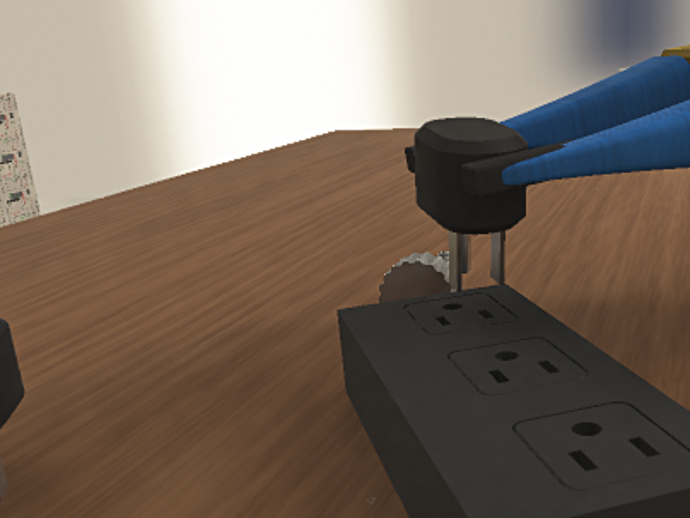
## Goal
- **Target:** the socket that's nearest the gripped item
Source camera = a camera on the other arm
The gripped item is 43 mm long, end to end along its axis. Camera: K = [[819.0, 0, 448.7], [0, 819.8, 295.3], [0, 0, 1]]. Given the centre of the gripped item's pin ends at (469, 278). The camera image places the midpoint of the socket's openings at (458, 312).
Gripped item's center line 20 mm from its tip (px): (469, 211)
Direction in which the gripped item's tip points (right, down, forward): [0.01, 0.92, 0.40]
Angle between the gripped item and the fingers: 84 degrees
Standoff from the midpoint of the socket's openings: 9.7 mm
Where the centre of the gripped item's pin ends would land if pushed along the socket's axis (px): (471, 310)
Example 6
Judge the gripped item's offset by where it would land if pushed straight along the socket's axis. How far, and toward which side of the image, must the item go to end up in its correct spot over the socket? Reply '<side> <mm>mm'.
left 3.7mm
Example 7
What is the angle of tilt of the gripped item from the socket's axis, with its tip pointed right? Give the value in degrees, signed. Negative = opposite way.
-3
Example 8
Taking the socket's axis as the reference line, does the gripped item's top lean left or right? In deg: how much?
Right, 3 degrees
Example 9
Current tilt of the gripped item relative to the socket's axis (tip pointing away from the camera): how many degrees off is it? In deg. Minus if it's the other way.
6
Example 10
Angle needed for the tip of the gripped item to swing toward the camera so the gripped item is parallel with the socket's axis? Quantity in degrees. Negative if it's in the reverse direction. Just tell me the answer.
6
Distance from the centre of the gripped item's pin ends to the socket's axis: 3.9 mm
